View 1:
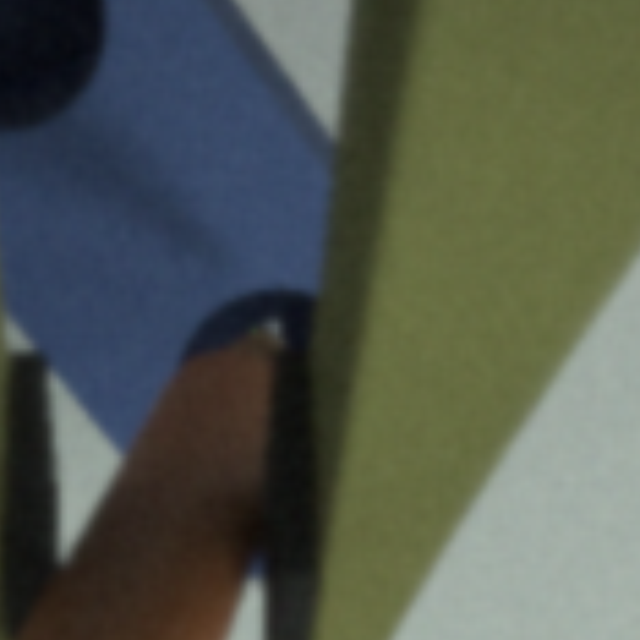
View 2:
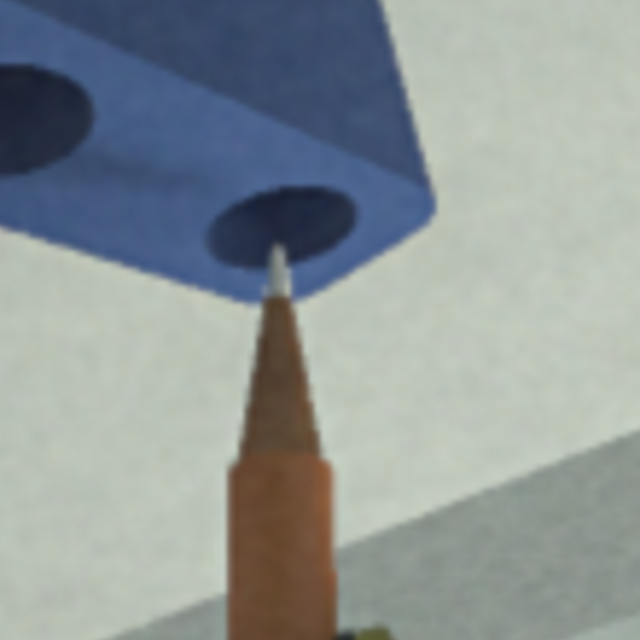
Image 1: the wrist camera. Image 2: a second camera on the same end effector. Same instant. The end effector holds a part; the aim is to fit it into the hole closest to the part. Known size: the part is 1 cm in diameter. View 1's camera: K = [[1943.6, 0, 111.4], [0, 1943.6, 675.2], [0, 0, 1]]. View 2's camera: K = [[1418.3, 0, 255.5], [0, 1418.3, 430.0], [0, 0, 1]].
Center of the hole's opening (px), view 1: x=276, y=387
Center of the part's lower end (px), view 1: x=272, y=326
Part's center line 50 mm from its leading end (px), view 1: x=159, y=570
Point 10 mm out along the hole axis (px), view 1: x=283, y=425
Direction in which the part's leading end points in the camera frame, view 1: [0.20, -0.44, 0.88]
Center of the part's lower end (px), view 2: x=277, y=248
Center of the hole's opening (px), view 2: x=281, y=229
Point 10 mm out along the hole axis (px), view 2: x=300, y=311
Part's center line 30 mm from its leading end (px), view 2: x=281, y=533
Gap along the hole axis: 6.0 mm
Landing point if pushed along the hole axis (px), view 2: x=266, y=198
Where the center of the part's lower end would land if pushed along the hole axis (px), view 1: x=268, y=306

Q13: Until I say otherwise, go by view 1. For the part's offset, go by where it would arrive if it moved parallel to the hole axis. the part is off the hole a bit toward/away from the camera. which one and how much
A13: toward, 7.0 mm

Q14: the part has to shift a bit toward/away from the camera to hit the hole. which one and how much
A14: away, 7.0 mm

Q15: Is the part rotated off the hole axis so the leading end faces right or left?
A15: Right

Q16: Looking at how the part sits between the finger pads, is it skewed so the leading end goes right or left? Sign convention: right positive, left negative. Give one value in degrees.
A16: +10
